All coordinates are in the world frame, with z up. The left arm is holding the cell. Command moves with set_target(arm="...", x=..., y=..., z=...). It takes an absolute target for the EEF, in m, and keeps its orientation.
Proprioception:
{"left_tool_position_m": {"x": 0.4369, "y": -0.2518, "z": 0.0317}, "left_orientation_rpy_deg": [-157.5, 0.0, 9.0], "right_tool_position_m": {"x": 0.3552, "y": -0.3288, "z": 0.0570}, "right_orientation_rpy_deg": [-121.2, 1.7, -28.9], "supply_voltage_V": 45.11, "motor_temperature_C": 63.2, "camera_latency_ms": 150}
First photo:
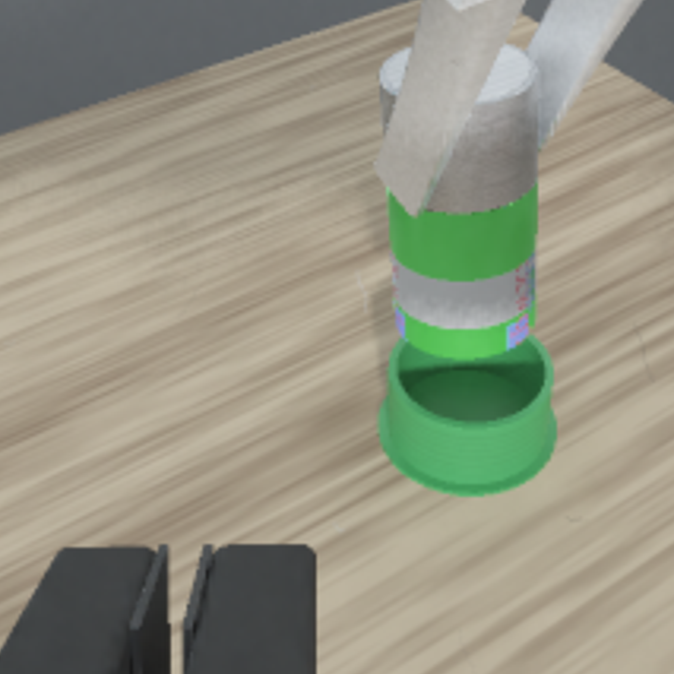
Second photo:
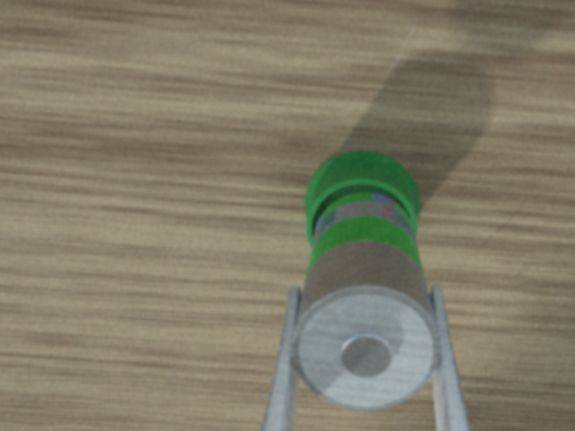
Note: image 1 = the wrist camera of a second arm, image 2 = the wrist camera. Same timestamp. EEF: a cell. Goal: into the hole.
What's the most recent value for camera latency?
150 ms
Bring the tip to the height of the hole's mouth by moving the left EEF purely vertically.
set_target(arm="left", x=0.4369, y=-0.2518, z=0.0213)
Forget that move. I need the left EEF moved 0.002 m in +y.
set_target(arm="left", x=0.4369, y=-0.2498, z=0.0317)
